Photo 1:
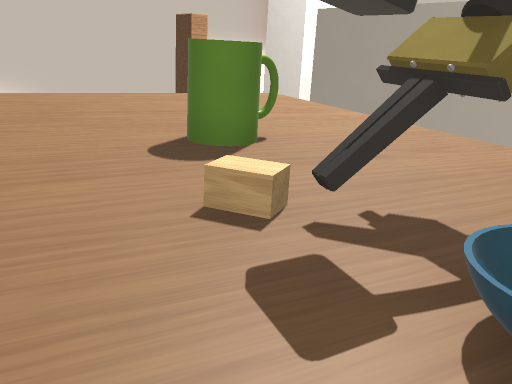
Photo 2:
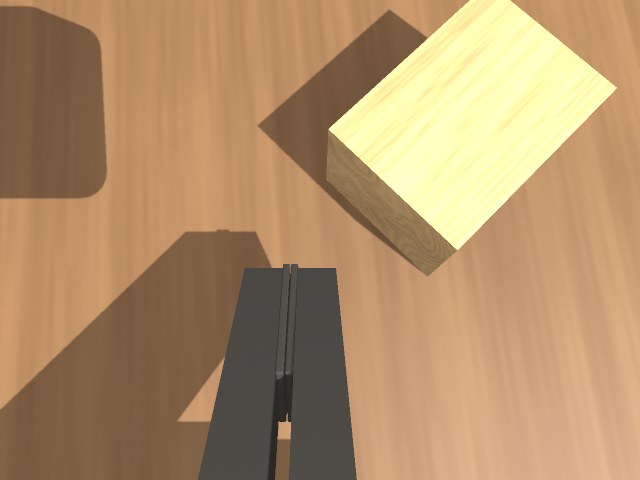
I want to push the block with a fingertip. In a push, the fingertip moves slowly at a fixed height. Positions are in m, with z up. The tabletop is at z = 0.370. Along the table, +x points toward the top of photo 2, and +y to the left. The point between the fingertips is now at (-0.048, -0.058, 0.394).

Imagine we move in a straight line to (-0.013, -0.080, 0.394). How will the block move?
It slides, and turns clockwise by about 15° (seen from above).

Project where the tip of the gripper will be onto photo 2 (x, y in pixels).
(402, 115)

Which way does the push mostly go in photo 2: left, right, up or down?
up

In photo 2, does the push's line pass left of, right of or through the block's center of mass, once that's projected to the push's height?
Left of it

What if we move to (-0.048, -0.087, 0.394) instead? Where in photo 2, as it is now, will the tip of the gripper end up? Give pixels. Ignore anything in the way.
(446, 287)

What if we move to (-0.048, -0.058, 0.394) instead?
(291, 288)
